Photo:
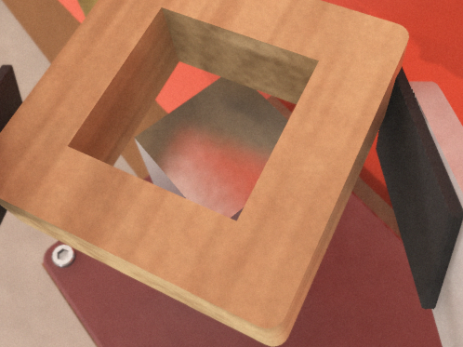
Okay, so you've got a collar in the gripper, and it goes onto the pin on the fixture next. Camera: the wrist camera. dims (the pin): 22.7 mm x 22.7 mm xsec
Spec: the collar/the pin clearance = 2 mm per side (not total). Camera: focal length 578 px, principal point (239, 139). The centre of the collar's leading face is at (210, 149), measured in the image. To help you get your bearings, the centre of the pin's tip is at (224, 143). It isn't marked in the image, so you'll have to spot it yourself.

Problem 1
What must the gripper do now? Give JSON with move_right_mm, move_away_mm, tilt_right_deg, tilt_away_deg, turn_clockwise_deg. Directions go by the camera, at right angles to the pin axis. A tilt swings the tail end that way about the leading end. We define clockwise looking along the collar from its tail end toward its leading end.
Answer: {"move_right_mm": 2.6, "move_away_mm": 3.1, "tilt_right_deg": 3, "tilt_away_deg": 1, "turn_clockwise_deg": 24}
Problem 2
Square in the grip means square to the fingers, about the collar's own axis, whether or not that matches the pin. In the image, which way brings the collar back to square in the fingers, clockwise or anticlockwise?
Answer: anticlockwise
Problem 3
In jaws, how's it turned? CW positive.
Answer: +26.2°
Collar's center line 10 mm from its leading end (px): (200, 119)
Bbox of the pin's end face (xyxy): [134, 67, 317, 230]
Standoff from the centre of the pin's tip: 4.4 mm
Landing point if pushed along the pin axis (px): (212, 161)
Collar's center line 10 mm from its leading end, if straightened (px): (204, 117)
